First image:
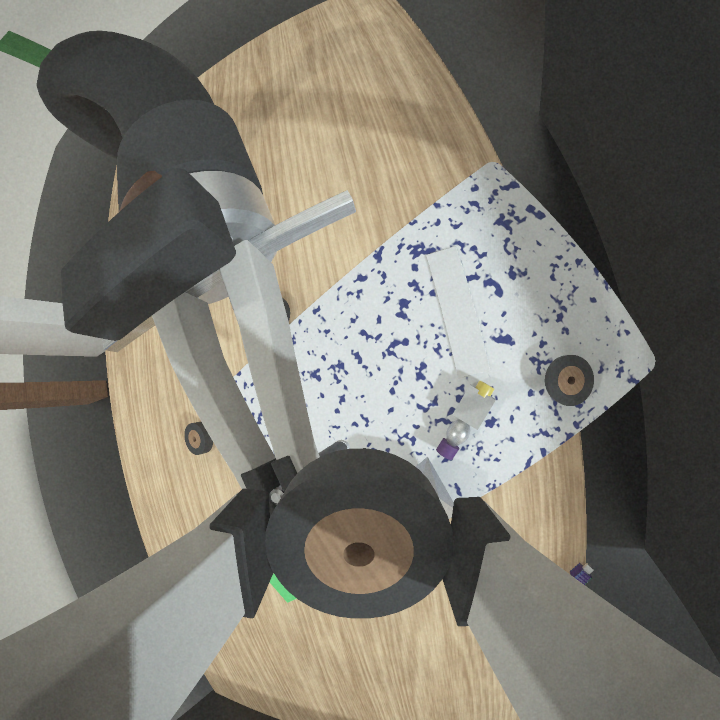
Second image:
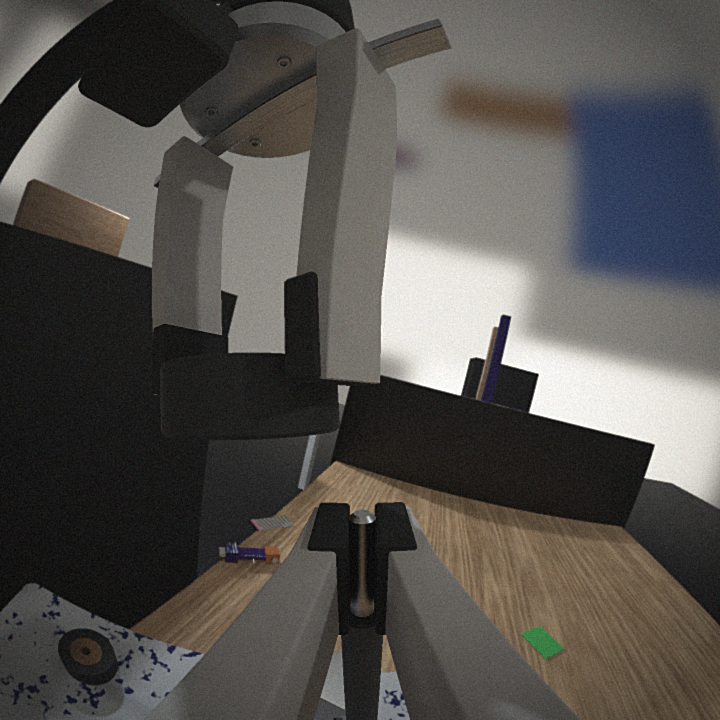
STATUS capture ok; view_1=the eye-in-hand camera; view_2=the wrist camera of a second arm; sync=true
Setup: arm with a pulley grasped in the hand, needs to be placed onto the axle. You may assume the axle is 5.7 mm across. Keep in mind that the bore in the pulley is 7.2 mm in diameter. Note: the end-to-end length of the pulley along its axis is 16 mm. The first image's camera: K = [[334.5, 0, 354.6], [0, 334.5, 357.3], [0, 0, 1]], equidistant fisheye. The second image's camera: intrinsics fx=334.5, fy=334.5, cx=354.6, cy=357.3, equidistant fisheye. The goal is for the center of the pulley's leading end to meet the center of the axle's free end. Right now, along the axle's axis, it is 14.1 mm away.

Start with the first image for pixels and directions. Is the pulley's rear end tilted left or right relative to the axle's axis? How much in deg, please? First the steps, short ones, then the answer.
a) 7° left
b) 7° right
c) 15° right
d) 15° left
Leading end at [360, 522]
10 mm back along its center line: [359, 541]
If it were straight, that would be at [354, 536]
The difference has a component of 4.7 px right
At about 4.04 px/mm, that's 4.7 / 4.04 = 1.2 mm
Its rear end leans asin(1.2 / 10) = 7° that way, so its leading end points left
Answer: b
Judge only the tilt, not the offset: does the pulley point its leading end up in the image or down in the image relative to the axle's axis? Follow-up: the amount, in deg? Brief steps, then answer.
Leading end at [360, 522]
10 mm back along its center line: [359, 541]
If it were straight, that would be at [354, 536]
The difference has a component of 4.6 px down in the image
At about 3.53 px/mm, that's 4.6 / 3.53 = 1.3 mm
Its rear end leans asin(1.3 / 10) = 7° that way, so its leading end points up in the image
Answer: up, 7°
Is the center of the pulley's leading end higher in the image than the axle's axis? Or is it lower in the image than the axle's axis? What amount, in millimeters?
lower, 0.5 mm
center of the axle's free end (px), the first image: [275, 498]
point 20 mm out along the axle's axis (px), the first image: [249, 517]
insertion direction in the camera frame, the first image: [0.15, 0.11, 0.98]
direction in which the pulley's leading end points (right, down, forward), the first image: [0.03, -0.02, 1.00]
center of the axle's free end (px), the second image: [362, 513]
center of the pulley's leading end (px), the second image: [250, 432]
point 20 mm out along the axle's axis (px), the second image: [361, 422]
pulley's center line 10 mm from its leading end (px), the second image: [249, 392]
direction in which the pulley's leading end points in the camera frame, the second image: [0.06, 0.99, -0.15]
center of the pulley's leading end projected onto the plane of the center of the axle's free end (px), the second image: [254, 485]
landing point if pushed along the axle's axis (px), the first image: [366, 506]
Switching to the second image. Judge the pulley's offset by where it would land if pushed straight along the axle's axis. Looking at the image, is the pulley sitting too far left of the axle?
Yes
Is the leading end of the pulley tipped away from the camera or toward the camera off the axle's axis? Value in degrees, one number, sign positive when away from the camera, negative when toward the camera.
-10
